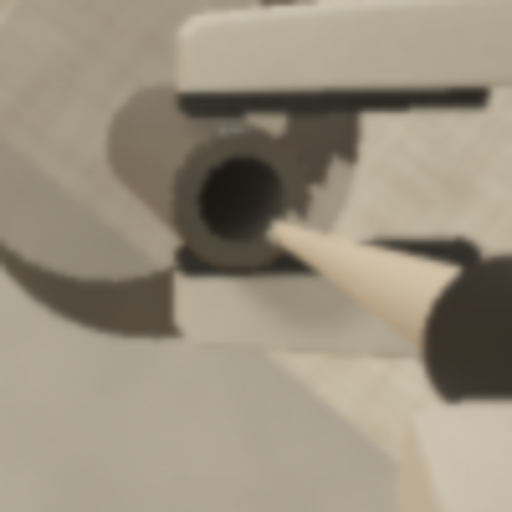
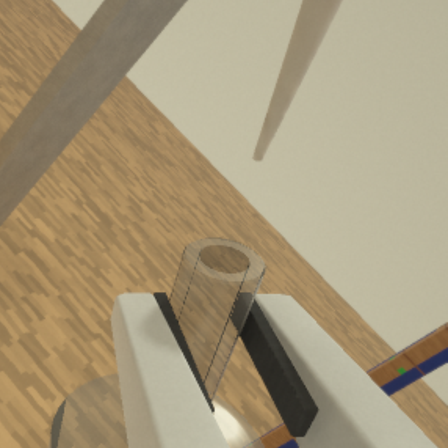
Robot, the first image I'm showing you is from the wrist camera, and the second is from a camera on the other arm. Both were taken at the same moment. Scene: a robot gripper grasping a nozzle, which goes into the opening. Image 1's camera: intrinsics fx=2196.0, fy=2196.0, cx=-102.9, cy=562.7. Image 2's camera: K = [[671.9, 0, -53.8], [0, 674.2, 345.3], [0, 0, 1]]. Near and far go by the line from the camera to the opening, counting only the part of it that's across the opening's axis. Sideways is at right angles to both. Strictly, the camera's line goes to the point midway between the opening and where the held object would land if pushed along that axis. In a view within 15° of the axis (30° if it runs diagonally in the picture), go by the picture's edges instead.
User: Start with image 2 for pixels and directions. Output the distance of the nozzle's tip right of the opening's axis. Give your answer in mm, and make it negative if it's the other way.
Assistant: -0.2

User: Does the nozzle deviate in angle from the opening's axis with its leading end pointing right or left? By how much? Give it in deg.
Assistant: Left, 3 degrees

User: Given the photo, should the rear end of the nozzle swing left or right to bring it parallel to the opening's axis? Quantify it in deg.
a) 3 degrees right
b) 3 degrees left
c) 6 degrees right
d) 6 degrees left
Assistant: b

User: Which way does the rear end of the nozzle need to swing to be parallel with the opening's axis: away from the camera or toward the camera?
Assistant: Away

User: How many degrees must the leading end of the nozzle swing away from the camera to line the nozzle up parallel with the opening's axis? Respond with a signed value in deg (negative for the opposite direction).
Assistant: -6
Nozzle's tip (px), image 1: [280, 232]
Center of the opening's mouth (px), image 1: [241, 199]
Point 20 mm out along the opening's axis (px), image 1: [288, 234]
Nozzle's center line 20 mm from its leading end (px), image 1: [367, 273]
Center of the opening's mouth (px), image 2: [224, 258]
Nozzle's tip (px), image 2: [257, 158]
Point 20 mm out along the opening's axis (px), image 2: [266, 138]
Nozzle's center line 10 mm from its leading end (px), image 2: [285, 91]
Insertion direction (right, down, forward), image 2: [-0.01, 0.74, 0.68]
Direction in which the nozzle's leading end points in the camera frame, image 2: [-0.01, 0.66, 0.75]
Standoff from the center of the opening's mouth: 17.1 mm
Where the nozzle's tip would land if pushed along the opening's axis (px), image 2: [222, 258]
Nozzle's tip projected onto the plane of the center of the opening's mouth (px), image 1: [241, 202]
